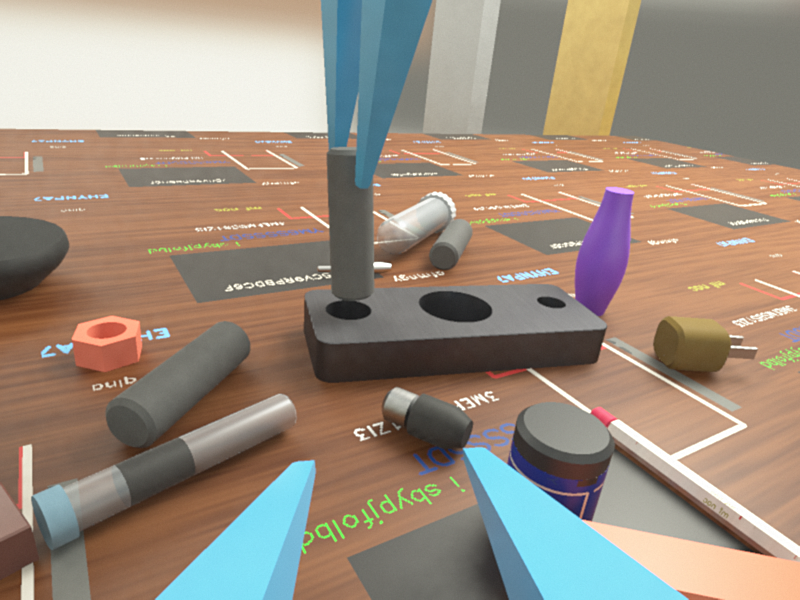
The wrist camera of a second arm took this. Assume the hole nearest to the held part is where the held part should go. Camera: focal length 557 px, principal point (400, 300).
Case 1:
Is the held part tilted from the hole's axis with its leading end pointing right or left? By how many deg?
4.5 degrees right
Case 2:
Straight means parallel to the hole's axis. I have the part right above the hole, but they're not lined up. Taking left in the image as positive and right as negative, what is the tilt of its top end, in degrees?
4.5°
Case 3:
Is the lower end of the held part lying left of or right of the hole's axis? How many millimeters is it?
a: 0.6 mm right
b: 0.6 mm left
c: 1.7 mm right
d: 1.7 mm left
c
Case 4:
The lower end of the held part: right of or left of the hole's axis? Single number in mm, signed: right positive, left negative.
1.7
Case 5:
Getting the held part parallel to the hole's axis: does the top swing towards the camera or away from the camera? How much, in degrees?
4.5 degrees towards
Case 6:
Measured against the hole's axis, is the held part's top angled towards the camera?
no
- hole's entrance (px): (348, 309)
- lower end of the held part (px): (352, 294)
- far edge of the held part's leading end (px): (353, 289)
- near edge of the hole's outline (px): (347, 320)
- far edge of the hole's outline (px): (349, 300)
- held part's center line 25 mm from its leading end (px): (351, 246)
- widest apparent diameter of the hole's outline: 46 px
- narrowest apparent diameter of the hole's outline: 20 px
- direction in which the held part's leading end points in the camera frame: [-0.01, 0.94, 0.34]
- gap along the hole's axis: 7.9 mm
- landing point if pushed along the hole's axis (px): (352, 309)
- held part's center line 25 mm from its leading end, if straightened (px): (355, 247)
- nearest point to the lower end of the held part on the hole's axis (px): (349, 295)
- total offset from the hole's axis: 1.9 mm
